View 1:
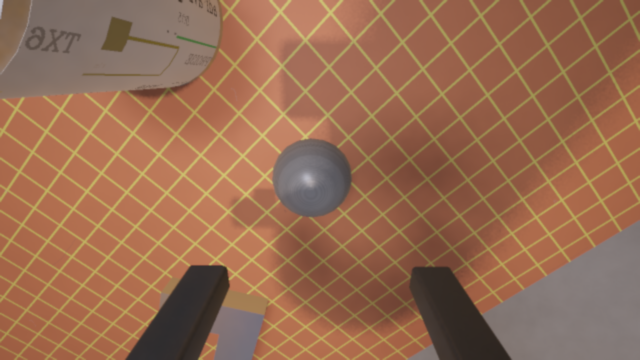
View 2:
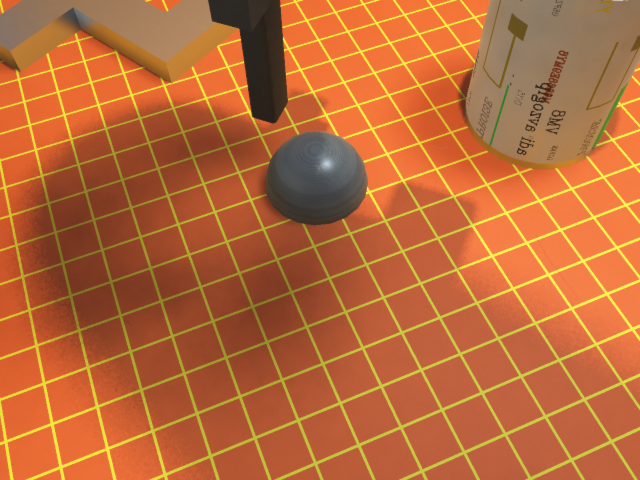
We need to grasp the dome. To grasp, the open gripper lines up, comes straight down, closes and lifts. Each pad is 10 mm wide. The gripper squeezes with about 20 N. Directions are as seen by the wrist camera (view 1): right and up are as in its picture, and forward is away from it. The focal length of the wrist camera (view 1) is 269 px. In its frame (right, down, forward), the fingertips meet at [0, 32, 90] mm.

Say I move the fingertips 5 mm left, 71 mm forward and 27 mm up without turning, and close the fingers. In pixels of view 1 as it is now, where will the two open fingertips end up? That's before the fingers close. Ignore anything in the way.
[260, 188] and [361, 188]

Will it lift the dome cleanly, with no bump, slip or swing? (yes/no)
no
